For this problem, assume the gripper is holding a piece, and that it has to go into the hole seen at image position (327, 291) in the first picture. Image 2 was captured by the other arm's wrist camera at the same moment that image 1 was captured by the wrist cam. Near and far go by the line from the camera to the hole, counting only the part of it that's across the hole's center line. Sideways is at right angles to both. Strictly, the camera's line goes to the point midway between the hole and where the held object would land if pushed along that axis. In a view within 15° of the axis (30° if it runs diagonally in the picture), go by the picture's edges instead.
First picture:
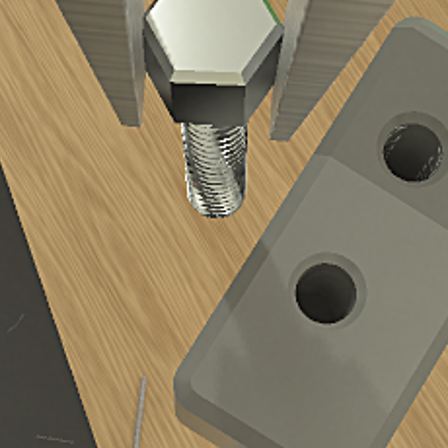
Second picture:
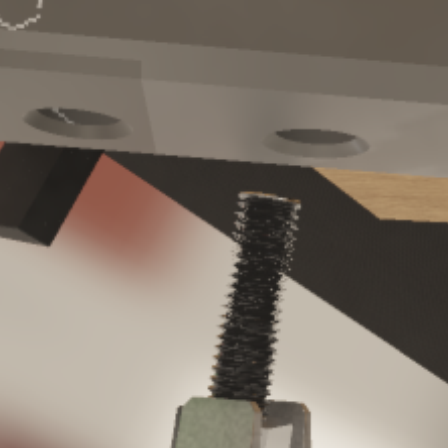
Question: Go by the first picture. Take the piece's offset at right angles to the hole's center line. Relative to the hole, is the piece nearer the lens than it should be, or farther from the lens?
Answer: Farther
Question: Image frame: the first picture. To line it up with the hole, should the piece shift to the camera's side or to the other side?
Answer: the camera's side
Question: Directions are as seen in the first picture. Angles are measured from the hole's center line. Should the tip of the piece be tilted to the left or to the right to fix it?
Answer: The tip should be tilted to the left.
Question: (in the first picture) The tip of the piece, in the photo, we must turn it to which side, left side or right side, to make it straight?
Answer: left
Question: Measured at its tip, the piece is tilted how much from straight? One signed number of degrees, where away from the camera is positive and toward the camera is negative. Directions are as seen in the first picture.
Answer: -5.9°
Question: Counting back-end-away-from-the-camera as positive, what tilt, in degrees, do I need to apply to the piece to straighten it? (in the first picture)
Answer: -5.9 degrees
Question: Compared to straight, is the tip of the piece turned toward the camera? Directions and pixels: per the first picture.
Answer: Yes
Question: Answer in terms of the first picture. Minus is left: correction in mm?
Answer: 19 mm
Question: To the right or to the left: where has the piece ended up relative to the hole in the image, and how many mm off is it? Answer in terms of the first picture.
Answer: To the left, 19 mm
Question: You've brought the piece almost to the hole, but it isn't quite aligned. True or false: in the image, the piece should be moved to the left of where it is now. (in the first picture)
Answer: False
